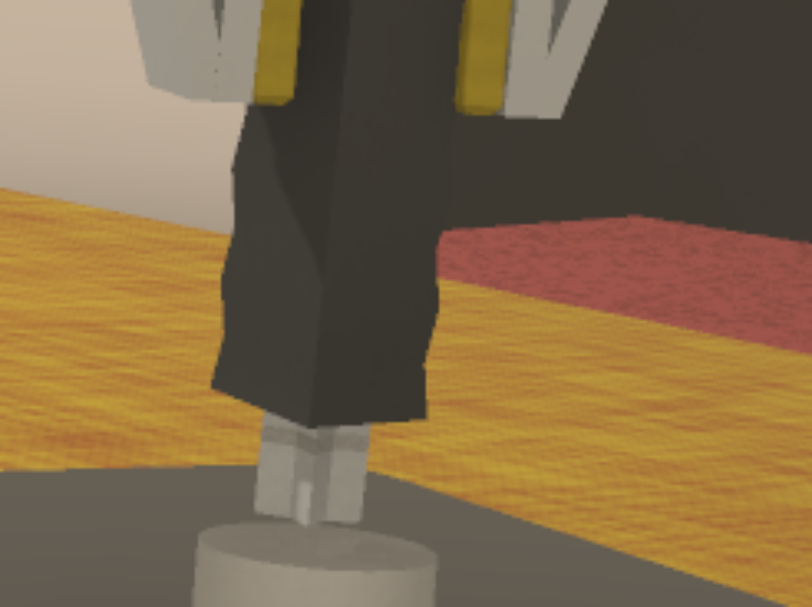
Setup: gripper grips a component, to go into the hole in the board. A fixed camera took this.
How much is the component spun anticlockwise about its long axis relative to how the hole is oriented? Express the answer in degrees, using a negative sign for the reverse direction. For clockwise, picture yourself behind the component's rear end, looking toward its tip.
3
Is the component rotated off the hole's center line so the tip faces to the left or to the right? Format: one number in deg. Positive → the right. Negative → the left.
-1
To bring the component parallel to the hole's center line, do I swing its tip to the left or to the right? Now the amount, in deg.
right, 1°
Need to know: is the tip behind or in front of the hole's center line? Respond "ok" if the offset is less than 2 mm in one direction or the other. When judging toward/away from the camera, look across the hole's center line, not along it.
ok
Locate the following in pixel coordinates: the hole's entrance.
(317, 546)
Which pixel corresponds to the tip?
(306, 513)
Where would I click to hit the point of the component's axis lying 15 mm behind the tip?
(335, 231)
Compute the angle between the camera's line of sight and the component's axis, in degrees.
76°
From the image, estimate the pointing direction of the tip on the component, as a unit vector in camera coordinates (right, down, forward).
[-0.09, 0.98, 0.15]
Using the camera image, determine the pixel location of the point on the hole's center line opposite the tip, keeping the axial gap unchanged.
(320, 518)
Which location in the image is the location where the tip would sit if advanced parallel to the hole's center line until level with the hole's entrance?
(304, 541)
